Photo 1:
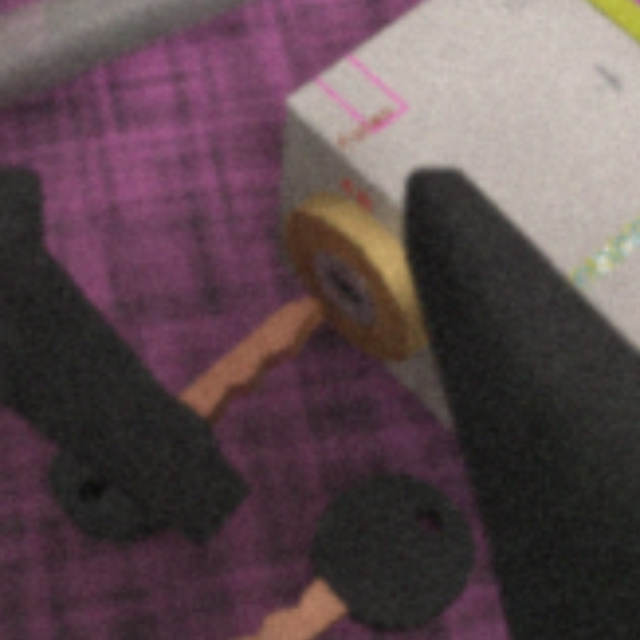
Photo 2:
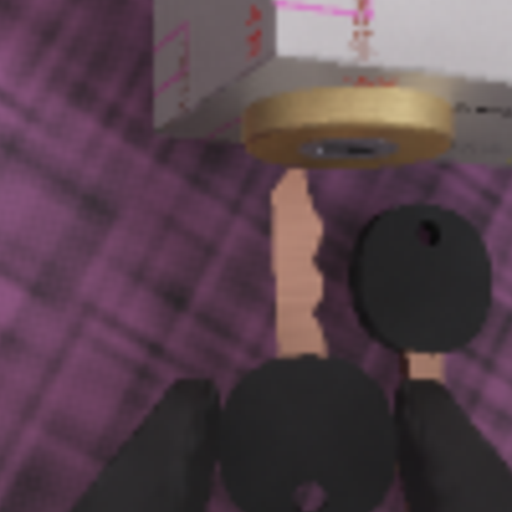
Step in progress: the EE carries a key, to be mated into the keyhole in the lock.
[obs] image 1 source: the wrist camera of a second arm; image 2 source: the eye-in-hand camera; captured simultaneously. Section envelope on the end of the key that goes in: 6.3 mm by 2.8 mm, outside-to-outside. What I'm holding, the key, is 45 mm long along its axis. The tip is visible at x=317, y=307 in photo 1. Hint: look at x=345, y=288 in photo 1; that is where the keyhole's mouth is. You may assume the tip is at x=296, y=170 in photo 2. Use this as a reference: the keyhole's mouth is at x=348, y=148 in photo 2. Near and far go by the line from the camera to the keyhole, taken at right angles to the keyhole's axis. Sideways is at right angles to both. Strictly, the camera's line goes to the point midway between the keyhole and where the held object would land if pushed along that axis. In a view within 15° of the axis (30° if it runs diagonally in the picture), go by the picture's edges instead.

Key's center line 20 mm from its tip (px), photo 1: x=212, y=399
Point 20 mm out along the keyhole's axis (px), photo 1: x=232, y=374
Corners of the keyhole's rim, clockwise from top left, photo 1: x=329, y=266, x=362, y=299, x=361, y=310, x=327, y=278
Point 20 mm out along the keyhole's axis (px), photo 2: x=351, y=311
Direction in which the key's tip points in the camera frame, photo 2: [-0.04, -1.00, 0.08]
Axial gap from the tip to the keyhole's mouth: 1.4 mm
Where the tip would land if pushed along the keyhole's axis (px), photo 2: x=296, y=160
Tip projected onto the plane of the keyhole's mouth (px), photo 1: x=324, y=302
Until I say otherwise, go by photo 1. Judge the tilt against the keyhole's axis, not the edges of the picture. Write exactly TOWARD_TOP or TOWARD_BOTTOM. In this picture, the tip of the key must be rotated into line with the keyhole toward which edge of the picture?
TOWARD_BOTTOM
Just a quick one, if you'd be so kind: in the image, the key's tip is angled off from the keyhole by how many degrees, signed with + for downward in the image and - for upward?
-4°
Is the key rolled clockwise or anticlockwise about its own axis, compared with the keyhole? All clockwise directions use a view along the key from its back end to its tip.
Anticlockwise
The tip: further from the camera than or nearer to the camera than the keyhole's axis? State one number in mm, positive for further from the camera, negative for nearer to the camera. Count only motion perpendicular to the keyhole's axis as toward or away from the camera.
8.8
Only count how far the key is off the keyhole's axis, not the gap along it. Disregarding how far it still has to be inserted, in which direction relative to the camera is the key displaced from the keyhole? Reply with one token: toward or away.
away
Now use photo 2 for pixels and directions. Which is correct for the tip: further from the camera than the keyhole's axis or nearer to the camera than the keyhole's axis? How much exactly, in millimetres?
Further, 6.0 mm
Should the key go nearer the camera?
Yes
